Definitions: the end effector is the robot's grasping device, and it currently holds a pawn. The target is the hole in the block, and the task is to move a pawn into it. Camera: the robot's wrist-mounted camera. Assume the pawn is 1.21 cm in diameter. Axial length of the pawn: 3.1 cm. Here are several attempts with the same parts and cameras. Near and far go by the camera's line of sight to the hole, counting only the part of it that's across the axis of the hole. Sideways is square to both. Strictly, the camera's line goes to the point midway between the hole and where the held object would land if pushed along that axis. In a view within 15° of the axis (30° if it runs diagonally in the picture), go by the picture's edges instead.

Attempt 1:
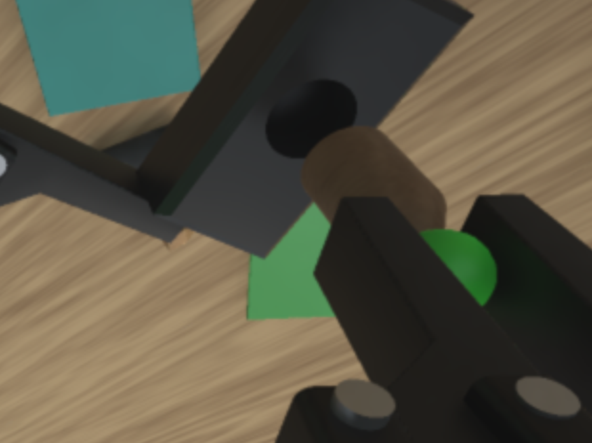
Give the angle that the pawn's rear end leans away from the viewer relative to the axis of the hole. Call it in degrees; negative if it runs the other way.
2
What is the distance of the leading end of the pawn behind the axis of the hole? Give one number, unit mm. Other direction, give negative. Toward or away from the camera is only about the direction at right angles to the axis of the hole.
0.3
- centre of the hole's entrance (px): (310, 120)

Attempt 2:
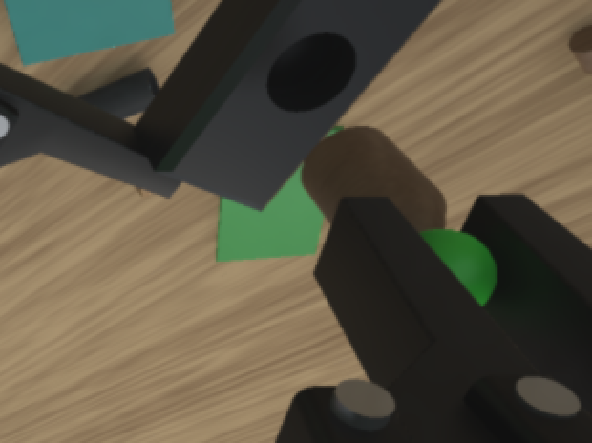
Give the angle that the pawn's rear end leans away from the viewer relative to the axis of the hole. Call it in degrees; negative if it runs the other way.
-2
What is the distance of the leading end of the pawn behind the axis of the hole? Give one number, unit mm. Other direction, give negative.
2.1
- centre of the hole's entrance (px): (311, 73)

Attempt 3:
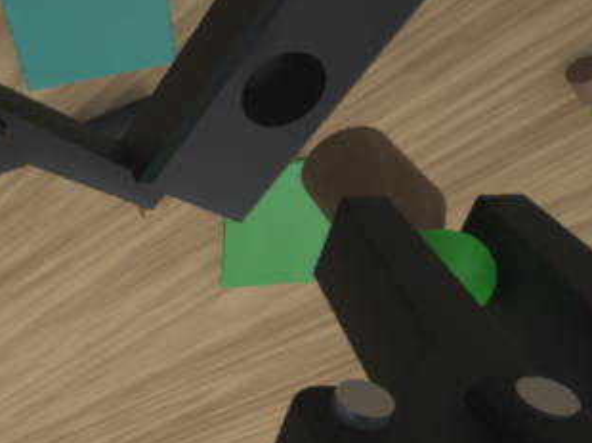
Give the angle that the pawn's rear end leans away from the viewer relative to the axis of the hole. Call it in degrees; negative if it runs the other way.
0
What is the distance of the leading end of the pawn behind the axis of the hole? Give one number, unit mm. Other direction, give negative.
0.0
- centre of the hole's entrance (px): (283, 90)

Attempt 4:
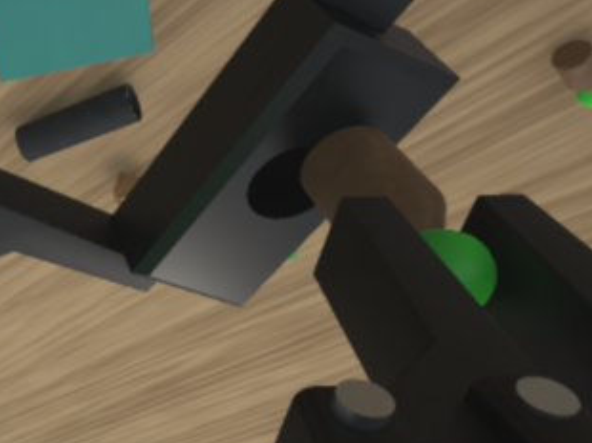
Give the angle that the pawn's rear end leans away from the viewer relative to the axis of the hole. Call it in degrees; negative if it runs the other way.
-5
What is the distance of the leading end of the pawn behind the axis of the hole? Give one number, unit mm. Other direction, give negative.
-0.9
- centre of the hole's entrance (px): (292, 183)

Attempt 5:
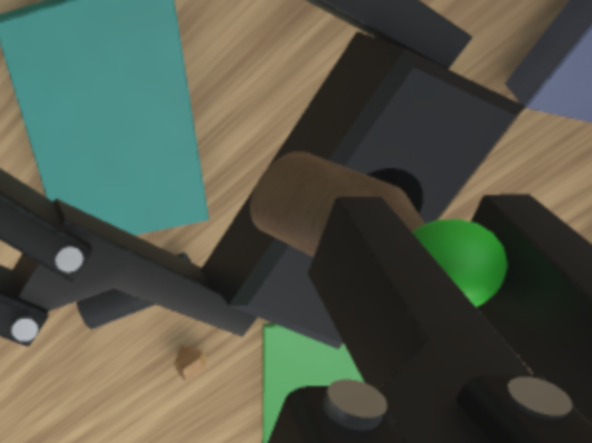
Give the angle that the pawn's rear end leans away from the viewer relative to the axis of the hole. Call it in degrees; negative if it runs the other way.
17
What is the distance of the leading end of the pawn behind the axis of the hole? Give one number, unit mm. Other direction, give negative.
-22.2
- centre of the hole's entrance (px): (379, 207)

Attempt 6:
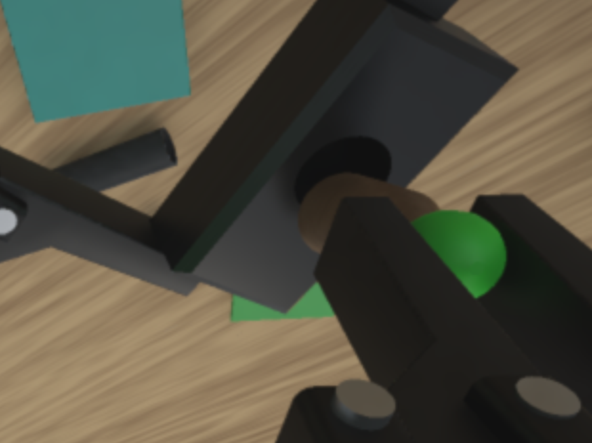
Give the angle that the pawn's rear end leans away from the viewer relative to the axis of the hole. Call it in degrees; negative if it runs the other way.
-18
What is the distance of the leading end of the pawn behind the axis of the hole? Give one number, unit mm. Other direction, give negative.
3.6
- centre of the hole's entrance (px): (342, 177)

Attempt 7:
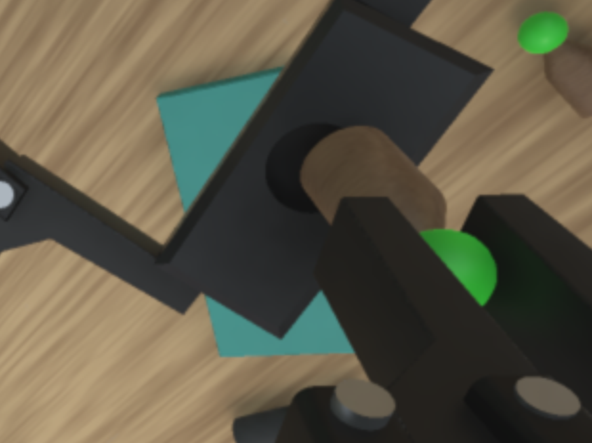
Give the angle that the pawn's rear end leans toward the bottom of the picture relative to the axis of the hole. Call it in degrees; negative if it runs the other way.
23
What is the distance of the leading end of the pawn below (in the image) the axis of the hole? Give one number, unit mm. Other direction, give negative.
-1.3
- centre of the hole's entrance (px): (314, 168)

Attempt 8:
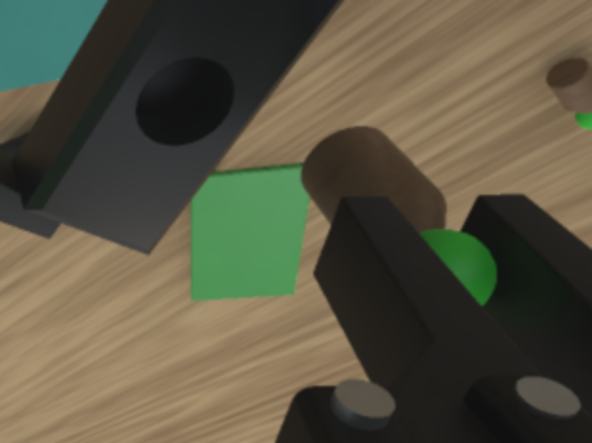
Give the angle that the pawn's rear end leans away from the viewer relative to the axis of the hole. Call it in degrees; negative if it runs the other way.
0
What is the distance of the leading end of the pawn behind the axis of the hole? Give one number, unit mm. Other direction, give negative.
22.2
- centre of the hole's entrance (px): (184, 103)
